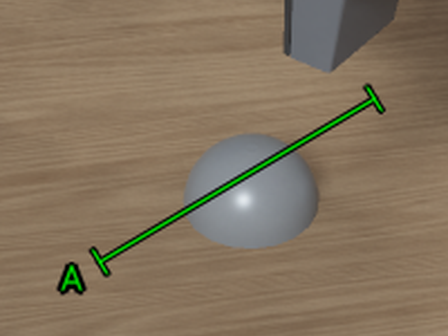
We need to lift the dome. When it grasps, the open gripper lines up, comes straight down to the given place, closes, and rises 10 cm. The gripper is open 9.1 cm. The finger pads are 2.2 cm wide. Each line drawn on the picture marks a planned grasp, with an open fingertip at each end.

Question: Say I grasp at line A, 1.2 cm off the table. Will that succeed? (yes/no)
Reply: no
